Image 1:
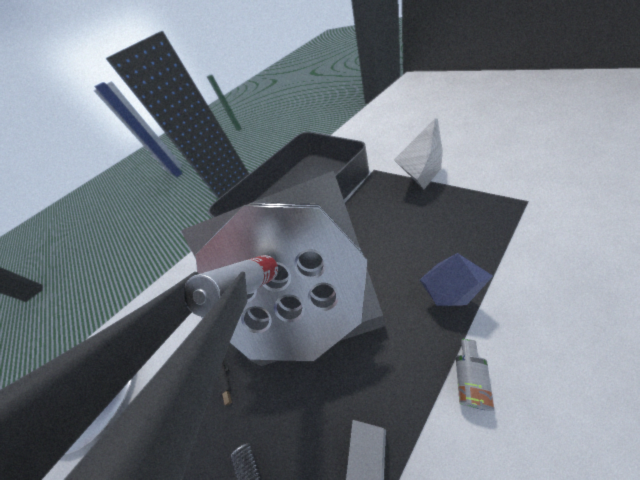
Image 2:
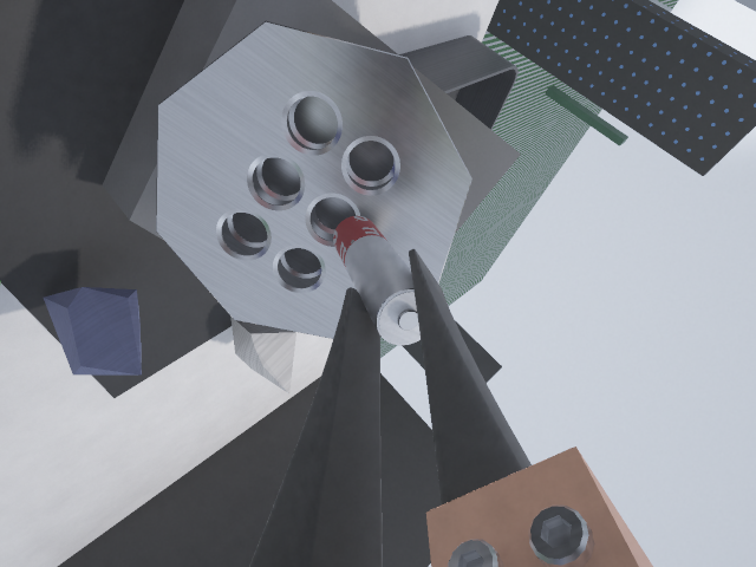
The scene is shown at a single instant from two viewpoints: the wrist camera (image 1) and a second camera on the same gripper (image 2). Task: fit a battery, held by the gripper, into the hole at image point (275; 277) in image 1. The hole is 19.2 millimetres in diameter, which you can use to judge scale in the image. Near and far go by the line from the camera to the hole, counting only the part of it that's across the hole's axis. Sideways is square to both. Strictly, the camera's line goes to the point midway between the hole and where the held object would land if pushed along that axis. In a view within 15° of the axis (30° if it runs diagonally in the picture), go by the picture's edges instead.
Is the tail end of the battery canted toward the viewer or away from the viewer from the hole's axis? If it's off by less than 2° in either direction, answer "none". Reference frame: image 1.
Toward
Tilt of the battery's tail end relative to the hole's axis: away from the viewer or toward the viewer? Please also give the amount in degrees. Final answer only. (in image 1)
3° toward
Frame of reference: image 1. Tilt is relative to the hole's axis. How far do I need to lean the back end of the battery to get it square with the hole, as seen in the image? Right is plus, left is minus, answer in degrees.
15°
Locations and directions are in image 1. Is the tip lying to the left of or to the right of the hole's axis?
Left
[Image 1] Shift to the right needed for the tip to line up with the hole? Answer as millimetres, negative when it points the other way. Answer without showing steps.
8.8
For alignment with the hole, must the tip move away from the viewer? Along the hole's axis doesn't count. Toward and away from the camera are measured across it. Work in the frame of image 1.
Yes
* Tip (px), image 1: (265, 268)
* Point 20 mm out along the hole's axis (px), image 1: (270, 289)
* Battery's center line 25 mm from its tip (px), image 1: (247, 276)
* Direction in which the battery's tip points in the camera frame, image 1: [0.21, -0.07, 0.97]
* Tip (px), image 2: (355, 237)
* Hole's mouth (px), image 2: (333, 220)
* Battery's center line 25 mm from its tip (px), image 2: (371, 261)
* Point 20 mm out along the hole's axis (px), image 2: (328, 237)
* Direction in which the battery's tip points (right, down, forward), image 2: [-0.27, -0.43, 0.86]
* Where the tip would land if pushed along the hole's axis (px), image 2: (356, 231)
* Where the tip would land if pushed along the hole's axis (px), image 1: (267, 264)
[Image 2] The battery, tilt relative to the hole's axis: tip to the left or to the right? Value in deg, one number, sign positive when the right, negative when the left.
-15
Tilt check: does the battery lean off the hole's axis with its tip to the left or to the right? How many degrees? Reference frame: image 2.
15° left
